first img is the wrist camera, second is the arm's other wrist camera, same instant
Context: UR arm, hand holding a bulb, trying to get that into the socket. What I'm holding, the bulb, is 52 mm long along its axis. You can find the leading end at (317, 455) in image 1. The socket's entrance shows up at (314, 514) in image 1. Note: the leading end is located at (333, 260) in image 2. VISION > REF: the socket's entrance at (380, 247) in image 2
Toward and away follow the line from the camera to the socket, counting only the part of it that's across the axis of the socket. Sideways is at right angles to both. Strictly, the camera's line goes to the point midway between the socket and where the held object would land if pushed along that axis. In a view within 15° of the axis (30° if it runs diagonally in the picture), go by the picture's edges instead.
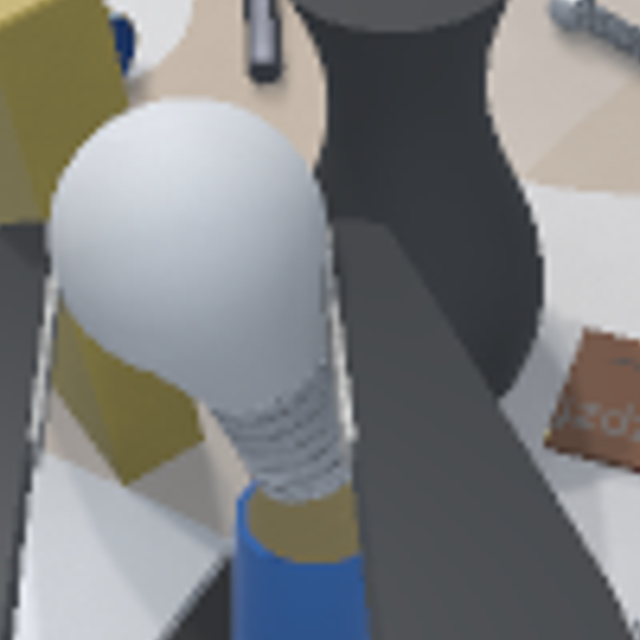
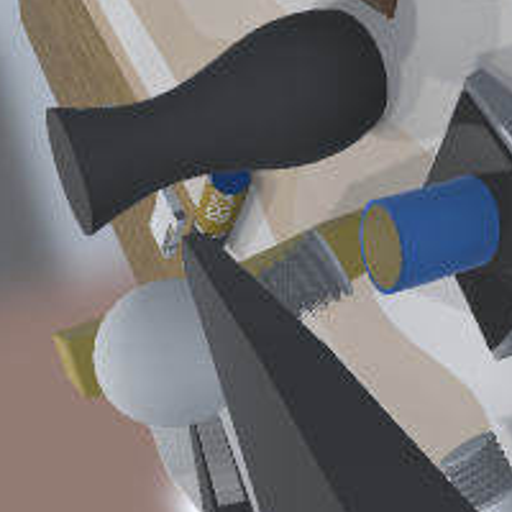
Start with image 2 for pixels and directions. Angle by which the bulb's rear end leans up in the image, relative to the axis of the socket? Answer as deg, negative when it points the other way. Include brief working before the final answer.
Leading end at (333, 260)
50 mm back along its center line: (112, 381)
If it were straight, that would be at (78, 300)
The difference has a component of 88.7 px down in the image
At about 4.87 px/mm, that's 88.7 / 4.87 = 18.2 mm
Its rear end leans asin(18.2 / 50) = 21° that way, so its leading end points up in the image
Final answer: -21
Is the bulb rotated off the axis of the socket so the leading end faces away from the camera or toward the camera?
Toward
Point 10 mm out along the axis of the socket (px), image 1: (317, 458)
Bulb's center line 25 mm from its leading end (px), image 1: (231, 310)
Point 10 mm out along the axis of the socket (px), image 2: (336, 258)
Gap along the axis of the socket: 10.8 mm
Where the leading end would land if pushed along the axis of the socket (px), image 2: (381, 248)
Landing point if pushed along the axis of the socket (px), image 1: (313, 516)
